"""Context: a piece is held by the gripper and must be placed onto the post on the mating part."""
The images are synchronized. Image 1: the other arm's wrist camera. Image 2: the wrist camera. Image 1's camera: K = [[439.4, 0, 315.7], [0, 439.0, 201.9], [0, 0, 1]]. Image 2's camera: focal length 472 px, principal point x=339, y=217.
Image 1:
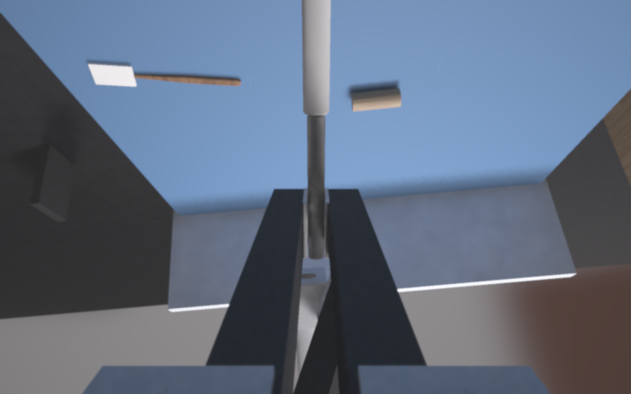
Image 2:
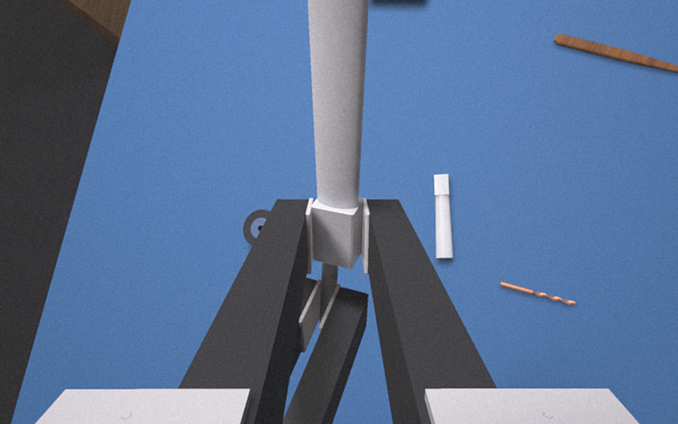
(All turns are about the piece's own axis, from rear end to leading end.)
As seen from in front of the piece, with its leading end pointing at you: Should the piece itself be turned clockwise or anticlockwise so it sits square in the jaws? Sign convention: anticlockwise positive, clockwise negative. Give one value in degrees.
-21
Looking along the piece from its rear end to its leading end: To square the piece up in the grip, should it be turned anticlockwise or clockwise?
anticlockwise
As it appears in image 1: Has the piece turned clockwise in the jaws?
no
